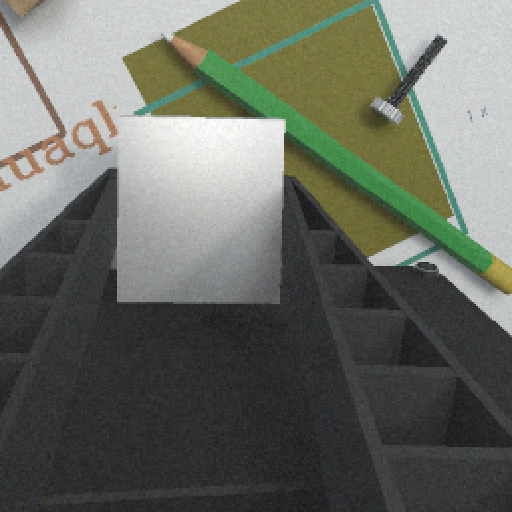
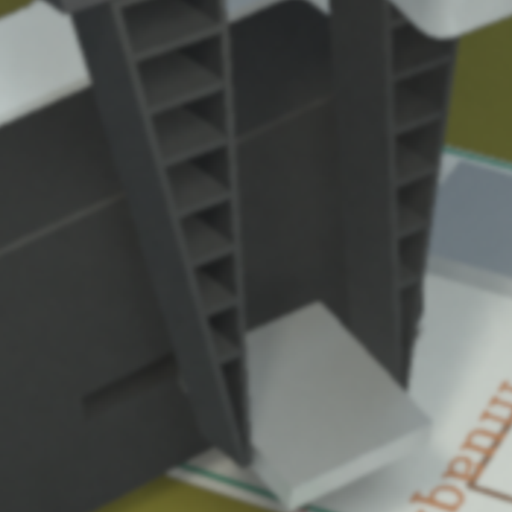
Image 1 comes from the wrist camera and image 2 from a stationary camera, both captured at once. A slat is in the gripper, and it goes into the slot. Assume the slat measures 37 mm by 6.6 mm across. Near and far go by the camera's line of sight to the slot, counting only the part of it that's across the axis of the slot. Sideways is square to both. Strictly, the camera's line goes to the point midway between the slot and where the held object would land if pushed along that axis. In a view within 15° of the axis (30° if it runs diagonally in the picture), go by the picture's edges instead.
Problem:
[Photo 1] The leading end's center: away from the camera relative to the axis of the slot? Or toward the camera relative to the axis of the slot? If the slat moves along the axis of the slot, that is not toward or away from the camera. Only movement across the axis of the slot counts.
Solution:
toward

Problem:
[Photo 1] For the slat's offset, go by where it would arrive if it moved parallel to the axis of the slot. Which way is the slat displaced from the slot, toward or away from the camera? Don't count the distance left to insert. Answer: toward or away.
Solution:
toward

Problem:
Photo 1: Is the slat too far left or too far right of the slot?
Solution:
left

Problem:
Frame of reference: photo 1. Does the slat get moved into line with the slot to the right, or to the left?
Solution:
right

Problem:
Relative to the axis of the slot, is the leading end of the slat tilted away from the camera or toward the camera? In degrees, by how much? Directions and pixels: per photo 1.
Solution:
toward, 8.0°

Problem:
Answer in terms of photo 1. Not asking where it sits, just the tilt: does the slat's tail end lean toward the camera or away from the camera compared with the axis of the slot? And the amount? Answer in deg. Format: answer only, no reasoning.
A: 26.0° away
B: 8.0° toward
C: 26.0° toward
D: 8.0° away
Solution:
D

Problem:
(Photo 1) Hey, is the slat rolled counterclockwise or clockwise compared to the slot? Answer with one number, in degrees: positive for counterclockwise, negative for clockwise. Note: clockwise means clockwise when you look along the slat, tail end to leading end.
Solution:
-5.3

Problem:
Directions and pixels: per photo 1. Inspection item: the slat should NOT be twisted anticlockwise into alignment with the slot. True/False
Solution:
False

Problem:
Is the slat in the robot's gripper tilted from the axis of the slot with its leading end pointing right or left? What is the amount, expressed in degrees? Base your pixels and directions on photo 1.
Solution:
right, 1.6°

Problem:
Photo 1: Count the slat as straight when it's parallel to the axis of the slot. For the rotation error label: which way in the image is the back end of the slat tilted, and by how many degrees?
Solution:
Left, 1.6°
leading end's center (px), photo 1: [198, 298]
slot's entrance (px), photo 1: [279, 318]
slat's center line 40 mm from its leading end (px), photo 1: [201, 126]
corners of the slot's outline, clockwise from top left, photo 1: [201, 313], [348, 310], [358, 324], [203, 328]
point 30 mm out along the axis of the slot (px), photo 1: [287, 201]
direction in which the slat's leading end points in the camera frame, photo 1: [-0.02, 1.00, 0.06]
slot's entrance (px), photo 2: [156, 372]
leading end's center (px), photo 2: [249, 341]
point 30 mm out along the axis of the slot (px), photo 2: [232, 447]
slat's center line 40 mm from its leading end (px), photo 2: [356, 459]
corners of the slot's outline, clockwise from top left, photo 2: [81, 397], [226, 324], [228, 348], [84, 421]
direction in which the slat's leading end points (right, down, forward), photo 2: [-0.59, -0.50, 0.64]
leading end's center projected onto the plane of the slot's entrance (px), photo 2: [231, 325]
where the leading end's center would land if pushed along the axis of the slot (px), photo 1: [197, 326]

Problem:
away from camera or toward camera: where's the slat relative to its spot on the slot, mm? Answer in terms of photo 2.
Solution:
away from camera, 8 mm

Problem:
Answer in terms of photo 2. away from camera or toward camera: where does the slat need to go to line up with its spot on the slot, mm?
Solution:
toward camera, 8 mm
